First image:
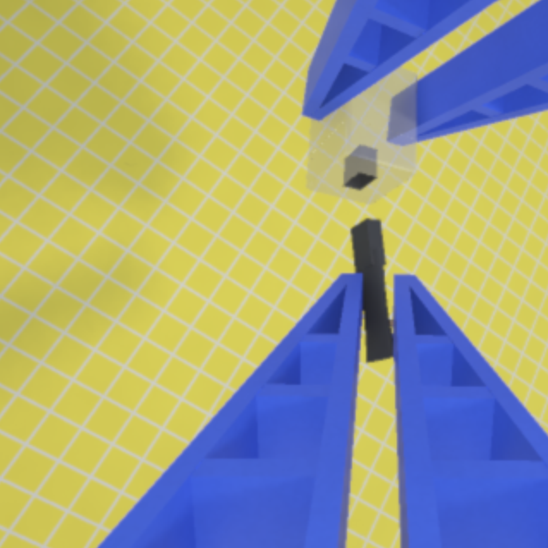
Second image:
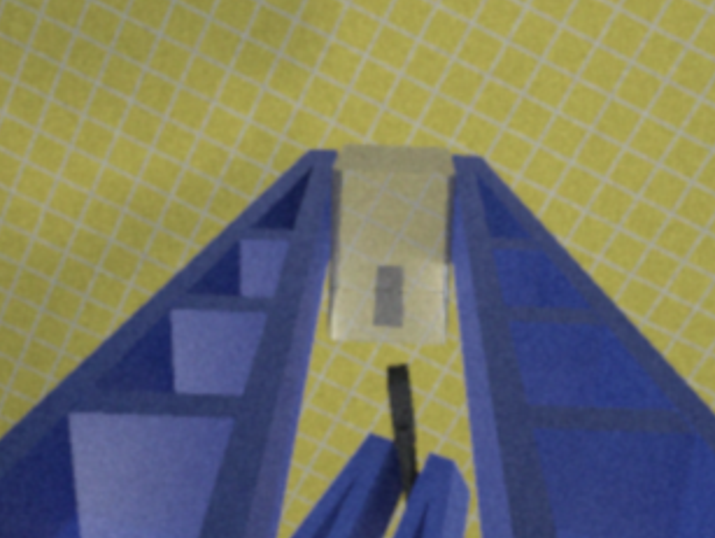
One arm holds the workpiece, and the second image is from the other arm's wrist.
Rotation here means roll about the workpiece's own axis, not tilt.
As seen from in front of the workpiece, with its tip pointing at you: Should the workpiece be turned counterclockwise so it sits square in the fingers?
no

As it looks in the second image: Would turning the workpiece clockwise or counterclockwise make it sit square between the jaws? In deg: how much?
clockwise, 31°

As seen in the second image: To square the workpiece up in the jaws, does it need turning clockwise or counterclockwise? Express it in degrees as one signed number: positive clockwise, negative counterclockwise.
31
